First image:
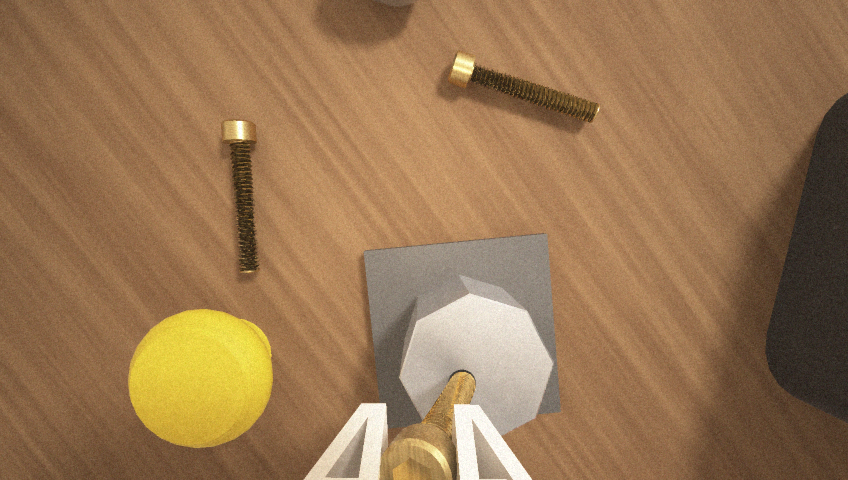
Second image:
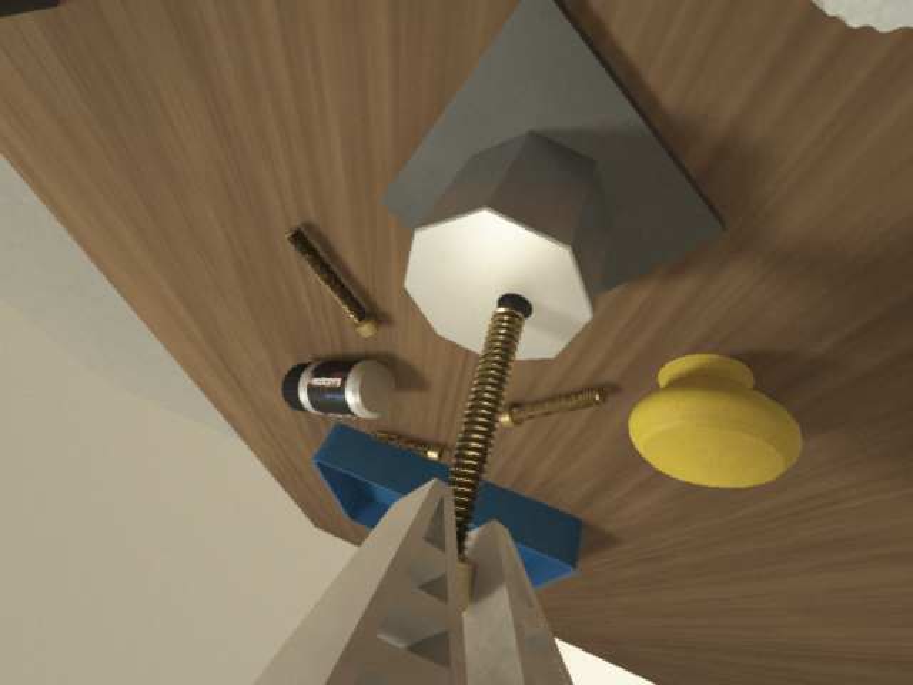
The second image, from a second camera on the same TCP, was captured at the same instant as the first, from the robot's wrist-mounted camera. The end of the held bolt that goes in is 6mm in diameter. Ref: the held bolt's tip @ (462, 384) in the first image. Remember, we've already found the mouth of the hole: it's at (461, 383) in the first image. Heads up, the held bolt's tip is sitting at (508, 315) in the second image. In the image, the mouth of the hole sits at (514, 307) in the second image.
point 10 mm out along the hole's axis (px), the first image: (466, 404)
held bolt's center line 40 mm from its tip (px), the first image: (420, 465)
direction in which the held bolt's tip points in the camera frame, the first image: [0.23, 0.10, 0.97]
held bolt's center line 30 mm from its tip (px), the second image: (462, 491)
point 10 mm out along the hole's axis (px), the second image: (498, 348)
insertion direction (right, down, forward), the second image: [0.35, -0.72, 0.60]
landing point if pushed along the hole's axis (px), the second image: (511, 308)
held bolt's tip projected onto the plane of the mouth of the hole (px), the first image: (462, 381)

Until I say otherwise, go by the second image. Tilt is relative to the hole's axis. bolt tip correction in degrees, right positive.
5.7

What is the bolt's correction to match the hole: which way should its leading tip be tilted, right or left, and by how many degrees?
Right, 5.7 degrees

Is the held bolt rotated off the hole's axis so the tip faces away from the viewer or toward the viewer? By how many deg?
toward, 15.3 degrees

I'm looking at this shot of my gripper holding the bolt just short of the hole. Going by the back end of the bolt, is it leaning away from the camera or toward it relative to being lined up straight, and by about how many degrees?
Away from the camera, 15.3°

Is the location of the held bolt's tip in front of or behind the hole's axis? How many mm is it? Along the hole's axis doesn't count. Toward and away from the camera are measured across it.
behind, 0.4 mm
